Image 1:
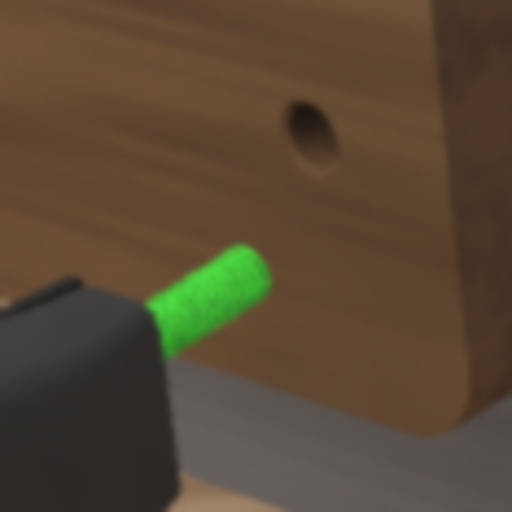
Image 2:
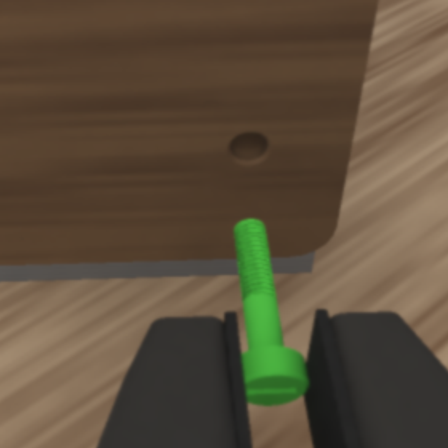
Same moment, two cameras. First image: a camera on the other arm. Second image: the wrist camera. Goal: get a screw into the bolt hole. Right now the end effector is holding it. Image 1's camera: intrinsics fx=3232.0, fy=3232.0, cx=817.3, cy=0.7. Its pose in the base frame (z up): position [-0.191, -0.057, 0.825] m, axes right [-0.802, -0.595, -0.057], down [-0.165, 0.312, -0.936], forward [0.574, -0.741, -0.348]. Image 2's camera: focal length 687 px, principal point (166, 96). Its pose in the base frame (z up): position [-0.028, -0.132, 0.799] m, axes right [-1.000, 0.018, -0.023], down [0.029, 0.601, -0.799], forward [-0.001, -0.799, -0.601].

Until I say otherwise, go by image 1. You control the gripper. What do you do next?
Swing the screw's back end 4 deg up in the image and 2 deg closer to the camera, pivoting on its leading end. Move the screw 6.3 mm up in the image and 4.0 mm closer to the camera. Then slide it straight in.

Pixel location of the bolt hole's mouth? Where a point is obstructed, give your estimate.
(309, 138)

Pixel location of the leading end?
(250, 271)

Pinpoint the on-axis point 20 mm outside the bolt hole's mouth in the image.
(85, 246)

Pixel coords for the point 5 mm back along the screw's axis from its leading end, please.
(197, 305)

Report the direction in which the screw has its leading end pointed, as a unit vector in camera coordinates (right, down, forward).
[0.58, -0.39, 0.71]

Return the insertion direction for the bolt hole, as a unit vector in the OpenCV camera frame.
[0.59, -0.31, 0.74]

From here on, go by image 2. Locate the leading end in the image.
(249, 228)

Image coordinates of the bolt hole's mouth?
(249, 149)

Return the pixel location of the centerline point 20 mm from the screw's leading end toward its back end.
(271, 385)

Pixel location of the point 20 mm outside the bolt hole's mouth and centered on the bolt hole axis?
(271, 278)

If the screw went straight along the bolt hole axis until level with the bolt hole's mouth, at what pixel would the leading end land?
(243, 191)

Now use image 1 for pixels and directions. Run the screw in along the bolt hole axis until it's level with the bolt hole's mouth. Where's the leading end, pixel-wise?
(317, 237)
